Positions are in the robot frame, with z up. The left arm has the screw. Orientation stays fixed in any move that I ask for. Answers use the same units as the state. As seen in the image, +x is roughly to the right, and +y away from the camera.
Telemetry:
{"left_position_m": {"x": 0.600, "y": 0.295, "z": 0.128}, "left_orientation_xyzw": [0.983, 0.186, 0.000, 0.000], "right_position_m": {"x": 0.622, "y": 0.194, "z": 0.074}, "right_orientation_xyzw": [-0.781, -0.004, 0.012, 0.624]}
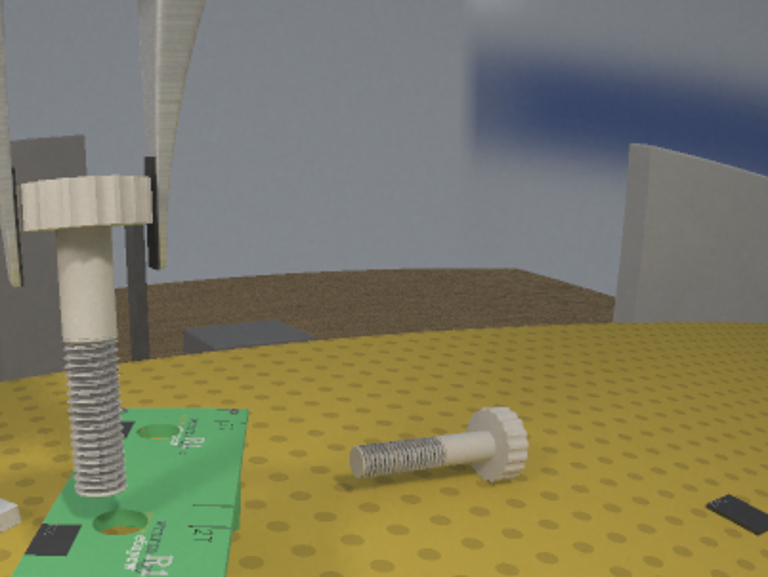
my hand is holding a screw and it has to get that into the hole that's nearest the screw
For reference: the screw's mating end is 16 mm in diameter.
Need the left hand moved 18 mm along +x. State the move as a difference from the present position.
{"x": 0.018, "y": 0.000, "z": 0.000}
